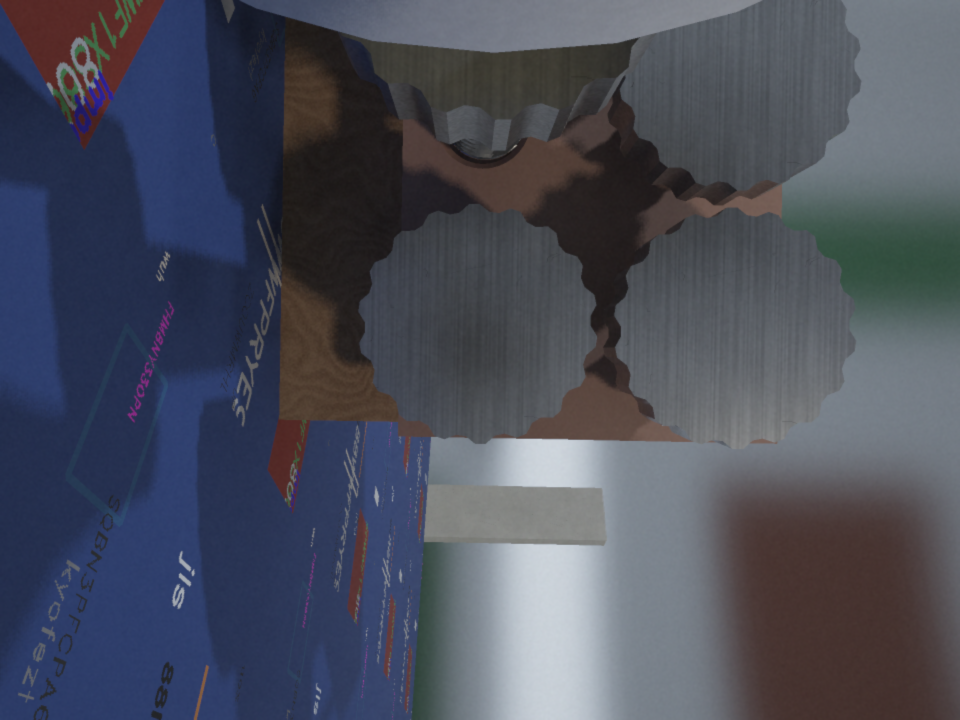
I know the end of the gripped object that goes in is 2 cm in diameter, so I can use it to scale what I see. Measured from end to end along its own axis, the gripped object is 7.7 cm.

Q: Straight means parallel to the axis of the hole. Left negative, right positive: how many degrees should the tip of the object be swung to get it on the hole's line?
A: 2°
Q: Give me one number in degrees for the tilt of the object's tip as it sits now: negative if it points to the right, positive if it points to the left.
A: +2°
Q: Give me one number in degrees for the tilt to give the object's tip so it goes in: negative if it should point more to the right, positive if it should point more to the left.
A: -2°
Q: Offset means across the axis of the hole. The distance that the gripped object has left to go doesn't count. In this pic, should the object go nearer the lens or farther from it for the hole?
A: Farther
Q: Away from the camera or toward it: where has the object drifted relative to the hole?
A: Toward it
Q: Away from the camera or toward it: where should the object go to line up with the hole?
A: Away from it
